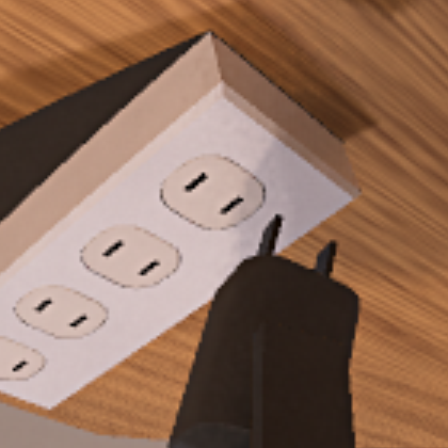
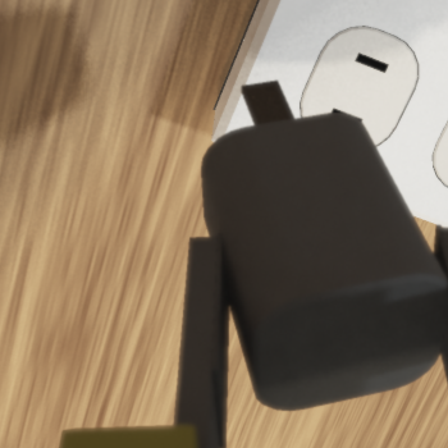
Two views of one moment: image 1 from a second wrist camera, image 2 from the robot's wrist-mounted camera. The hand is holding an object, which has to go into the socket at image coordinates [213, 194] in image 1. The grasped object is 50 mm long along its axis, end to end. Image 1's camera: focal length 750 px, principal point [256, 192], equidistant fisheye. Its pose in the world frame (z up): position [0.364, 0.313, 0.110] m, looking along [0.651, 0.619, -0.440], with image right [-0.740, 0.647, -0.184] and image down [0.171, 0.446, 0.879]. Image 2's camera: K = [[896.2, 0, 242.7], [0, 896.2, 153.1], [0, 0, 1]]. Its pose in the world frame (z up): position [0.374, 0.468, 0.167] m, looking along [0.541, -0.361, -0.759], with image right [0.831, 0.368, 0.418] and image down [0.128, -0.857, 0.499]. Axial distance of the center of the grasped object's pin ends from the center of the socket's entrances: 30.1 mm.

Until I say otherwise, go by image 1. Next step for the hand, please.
Tilt the object's rear end 24° right, pivoting on its tip. Turn it 25° clockwise, as seen from its rear end. Move the object 16.8 mm left and 13.1 mm away from the camera. Then guide it straight in.
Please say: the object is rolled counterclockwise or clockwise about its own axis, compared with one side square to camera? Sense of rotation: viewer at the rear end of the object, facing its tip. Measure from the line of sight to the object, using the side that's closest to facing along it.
clockwise
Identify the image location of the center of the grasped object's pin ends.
[301, 234]
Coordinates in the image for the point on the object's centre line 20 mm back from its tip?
[281, 316]
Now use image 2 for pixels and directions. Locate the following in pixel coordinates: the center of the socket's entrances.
[359, 90]
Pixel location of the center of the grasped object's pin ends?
[259, 114]
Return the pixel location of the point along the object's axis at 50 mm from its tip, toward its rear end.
[352, 346]
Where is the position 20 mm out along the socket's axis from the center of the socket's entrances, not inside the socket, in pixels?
[370, 125]
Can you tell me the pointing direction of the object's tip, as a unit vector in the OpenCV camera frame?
[-0.23, -0.64, 0.73]
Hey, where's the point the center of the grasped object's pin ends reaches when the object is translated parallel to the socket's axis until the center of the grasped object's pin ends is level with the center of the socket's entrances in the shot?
[259, 63]
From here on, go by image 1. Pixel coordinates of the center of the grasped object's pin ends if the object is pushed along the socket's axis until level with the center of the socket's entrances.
[272, 139]
